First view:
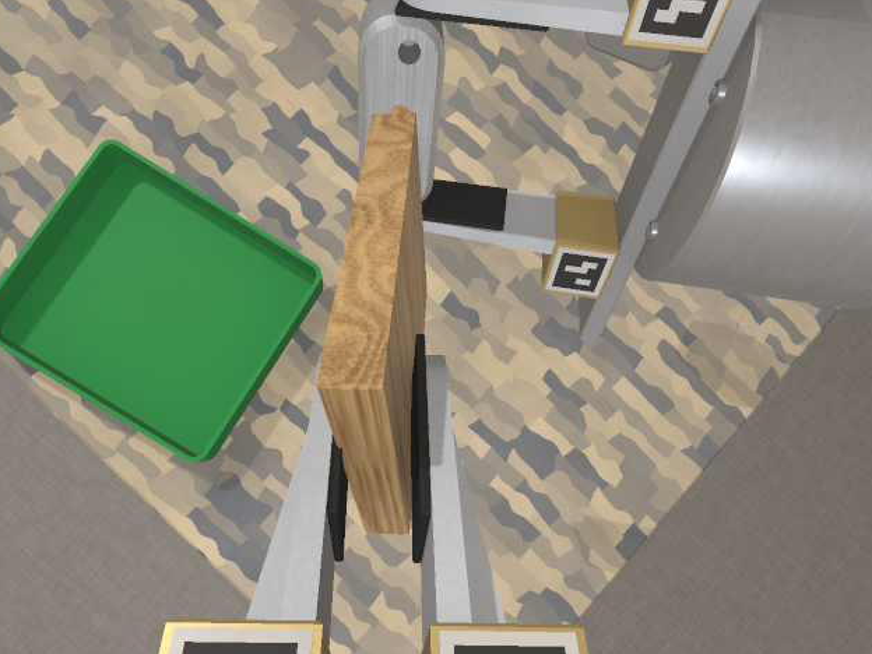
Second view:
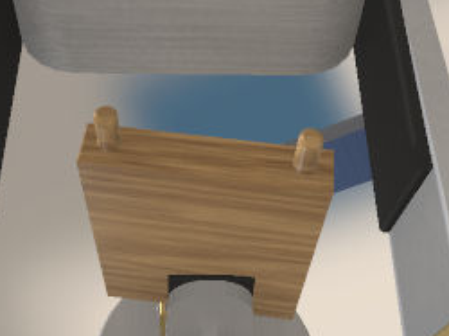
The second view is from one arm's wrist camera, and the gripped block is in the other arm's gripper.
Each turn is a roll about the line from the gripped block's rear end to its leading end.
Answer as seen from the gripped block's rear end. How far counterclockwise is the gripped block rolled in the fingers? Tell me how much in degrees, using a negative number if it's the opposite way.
+7.2
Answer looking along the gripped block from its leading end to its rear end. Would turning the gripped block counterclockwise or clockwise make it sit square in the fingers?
counterclockwise
